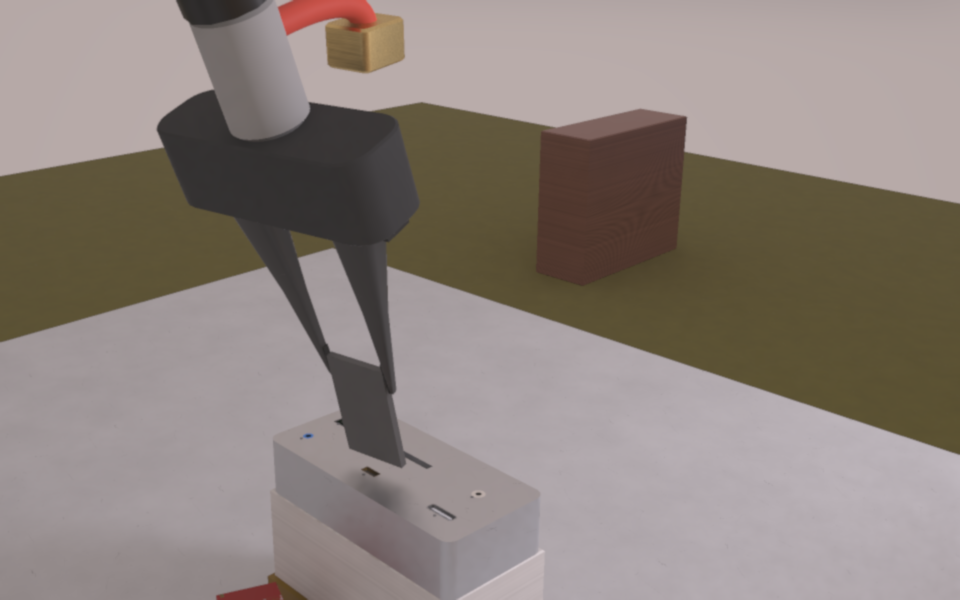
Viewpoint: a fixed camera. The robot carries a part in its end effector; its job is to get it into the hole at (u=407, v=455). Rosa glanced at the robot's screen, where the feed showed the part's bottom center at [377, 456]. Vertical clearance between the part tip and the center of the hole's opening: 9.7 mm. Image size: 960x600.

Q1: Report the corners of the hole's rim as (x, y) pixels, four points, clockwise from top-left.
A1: [382, 445], [389, 442], [432, 466], [426, 469]
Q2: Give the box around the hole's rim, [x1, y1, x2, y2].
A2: [382, 442, 432, 469]
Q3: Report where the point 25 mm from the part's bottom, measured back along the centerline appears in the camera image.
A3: [370, 424]
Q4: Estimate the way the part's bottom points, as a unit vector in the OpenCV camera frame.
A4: [0.12, 0.84, 0.53]
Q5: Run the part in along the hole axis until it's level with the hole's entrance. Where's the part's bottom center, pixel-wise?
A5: [377, 470]
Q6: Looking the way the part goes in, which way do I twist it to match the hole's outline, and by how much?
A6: Clockwise, 11°
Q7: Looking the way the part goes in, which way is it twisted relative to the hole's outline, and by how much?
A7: Counterclockwise, 11°
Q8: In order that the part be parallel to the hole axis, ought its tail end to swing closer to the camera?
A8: No
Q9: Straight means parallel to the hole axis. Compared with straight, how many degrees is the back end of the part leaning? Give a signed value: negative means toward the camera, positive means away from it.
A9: -11°
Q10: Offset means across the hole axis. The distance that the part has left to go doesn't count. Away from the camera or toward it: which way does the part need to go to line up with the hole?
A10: away
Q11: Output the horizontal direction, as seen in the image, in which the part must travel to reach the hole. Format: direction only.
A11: right
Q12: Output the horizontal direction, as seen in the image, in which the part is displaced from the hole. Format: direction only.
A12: left
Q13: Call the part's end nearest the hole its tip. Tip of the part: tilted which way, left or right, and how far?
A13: 9° to the right
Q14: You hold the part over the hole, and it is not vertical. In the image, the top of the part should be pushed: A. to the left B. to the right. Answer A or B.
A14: B
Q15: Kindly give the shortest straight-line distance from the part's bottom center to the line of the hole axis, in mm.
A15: 25.6
